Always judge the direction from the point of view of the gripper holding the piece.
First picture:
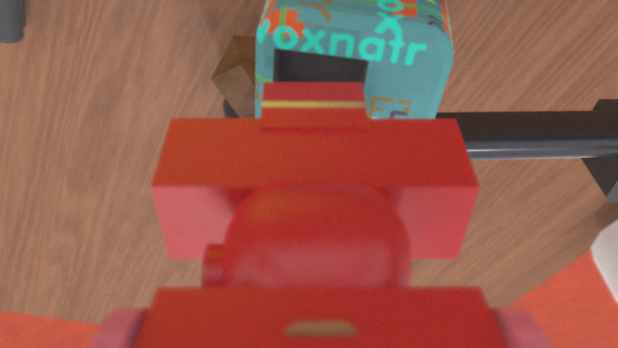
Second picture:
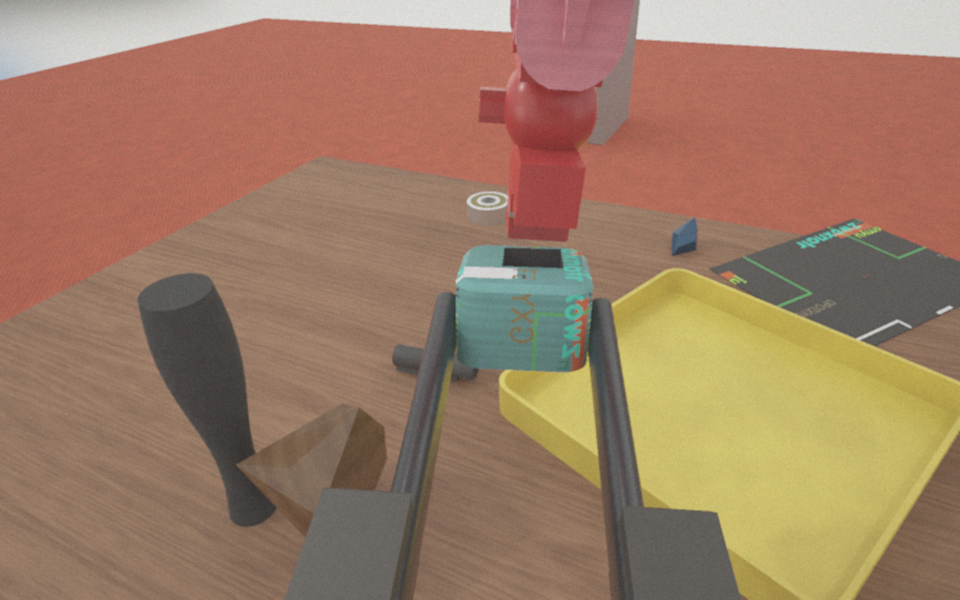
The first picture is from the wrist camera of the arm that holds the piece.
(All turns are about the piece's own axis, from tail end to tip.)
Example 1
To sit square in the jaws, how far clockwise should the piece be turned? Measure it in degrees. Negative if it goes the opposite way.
0
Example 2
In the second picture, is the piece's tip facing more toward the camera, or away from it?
Away
